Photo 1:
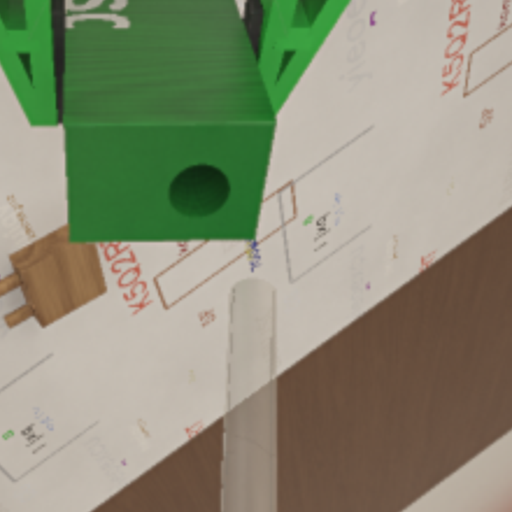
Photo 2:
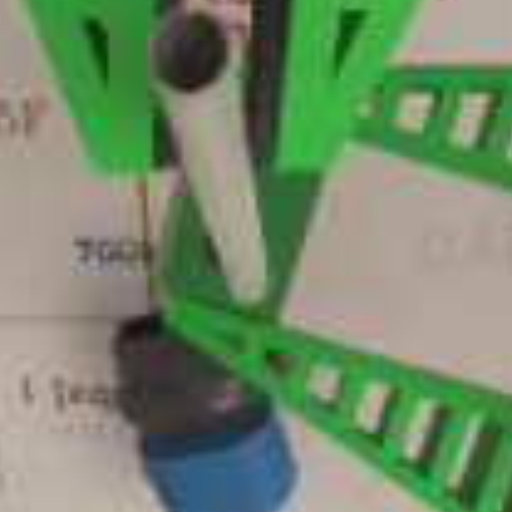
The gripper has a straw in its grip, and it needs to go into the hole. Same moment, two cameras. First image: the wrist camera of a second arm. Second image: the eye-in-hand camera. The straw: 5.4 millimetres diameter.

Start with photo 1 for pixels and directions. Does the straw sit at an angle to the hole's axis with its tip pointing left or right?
right

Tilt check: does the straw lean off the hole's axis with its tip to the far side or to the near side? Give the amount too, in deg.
7.7 degrees to the near side

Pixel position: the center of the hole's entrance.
[199, 191]

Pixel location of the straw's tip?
[252, 293]

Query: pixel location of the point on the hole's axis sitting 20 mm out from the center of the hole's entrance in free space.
[216, 283]

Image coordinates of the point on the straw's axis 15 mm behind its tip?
[250, 399]

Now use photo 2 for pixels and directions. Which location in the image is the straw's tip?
[248, 283]

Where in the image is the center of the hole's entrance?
[233, 244]

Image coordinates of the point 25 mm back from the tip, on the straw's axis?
[242, 260]

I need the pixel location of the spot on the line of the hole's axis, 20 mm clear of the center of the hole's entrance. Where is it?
[245, 252]

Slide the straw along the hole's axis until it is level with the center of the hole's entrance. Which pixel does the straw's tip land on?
[234, 272]

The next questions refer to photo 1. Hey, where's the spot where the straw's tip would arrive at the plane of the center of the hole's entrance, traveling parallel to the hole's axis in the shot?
[227, 183]

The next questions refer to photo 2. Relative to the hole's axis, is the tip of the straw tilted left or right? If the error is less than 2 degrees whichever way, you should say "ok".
right

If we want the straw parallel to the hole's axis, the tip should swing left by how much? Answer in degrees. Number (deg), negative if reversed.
+7.5
